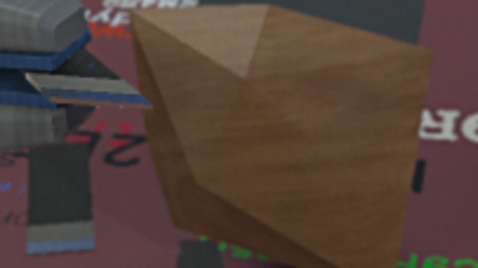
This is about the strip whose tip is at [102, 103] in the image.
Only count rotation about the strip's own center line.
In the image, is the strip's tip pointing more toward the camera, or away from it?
toward
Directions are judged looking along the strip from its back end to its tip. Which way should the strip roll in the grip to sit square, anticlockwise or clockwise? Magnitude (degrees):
19 deg clockwise
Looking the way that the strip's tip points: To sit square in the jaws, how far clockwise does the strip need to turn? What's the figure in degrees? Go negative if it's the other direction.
19
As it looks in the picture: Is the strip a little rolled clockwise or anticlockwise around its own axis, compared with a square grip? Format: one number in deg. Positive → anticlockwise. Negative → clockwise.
-19
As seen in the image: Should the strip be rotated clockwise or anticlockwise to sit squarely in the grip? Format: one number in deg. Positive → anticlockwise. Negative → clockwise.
19
